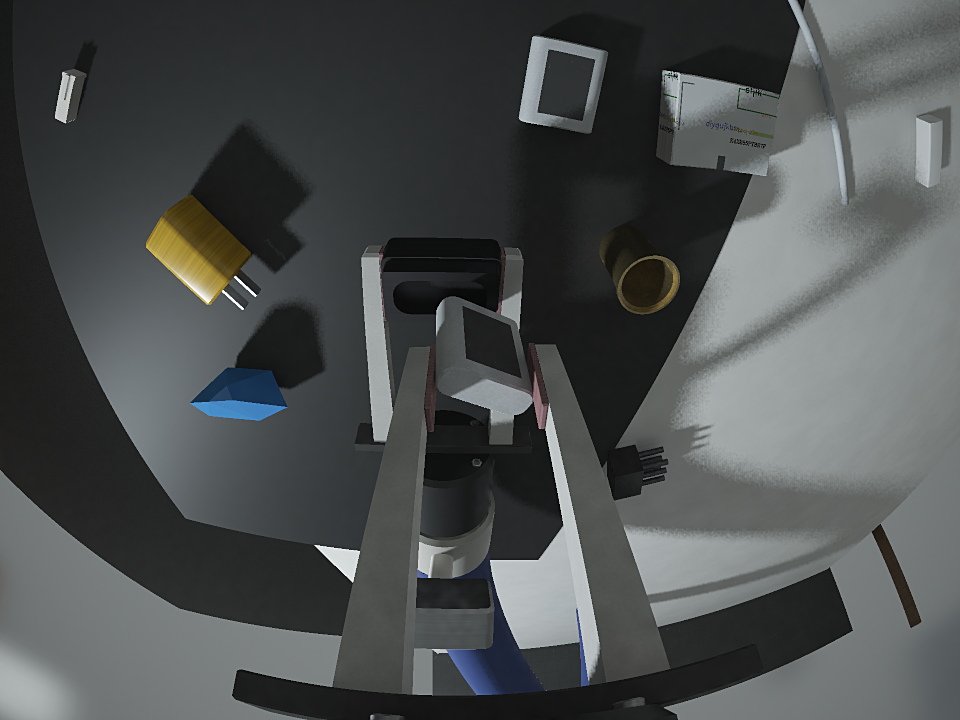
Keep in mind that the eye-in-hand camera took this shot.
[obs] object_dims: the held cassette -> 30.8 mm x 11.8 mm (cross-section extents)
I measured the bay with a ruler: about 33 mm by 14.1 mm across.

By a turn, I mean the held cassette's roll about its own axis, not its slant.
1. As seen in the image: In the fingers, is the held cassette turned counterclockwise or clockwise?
Clockwise

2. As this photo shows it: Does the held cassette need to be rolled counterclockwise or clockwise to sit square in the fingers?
Counterclockwise

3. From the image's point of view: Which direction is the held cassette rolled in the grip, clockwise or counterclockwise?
Clockwise
